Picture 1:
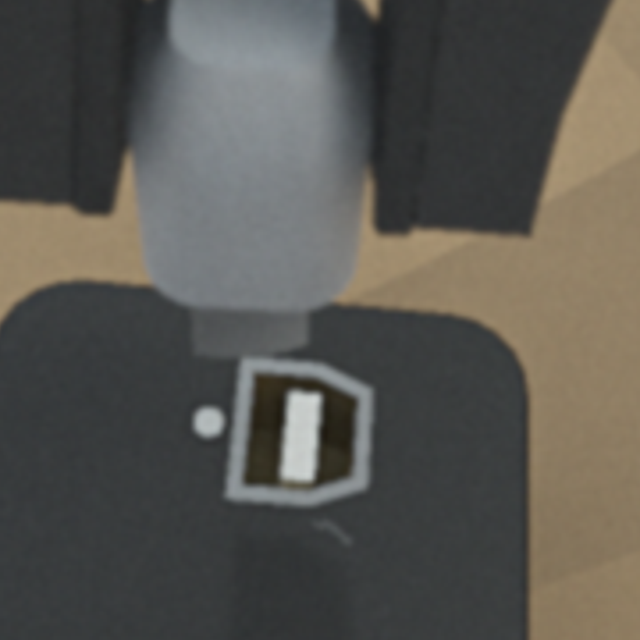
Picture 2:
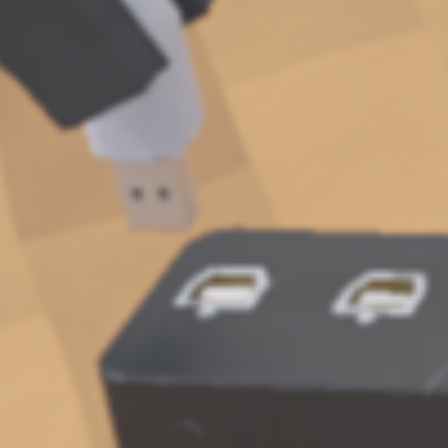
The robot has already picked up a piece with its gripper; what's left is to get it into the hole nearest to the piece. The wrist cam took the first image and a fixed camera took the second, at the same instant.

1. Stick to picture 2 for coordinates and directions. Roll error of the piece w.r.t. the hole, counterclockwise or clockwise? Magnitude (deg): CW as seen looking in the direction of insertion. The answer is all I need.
counterclockwise, 1.8°
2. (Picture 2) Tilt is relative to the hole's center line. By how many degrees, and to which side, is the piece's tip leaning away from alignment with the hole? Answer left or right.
1.8 degrees, right
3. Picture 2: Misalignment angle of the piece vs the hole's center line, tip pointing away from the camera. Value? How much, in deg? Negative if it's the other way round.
1.4
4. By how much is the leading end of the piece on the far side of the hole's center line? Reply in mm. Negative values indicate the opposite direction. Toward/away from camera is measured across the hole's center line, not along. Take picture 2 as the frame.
-2.2
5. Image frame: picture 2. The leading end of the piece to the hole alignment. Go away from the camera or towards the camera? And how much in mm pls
away, 2.2 mm
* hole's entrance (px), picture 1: (302, 431)
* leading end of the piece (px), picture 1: (254, 304)
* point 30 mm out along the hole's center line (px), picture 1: (332, 241)
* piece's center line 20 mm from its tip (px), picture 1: (254, 146)
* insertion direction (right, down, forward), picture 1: [-0.09, 0.58, 0.81]
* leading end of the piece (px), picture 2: (169, 216)
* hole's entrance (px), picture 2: (225, 287)
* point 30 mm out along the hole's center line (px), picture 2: (183, 86)
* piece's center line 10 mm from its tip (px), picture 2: (152, 150)
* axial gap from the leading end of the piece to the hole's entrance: 13.1 mm
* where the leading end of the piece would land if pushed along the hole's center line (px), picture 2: (188, 303)
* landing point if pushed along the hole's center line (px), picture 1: (248, 380)
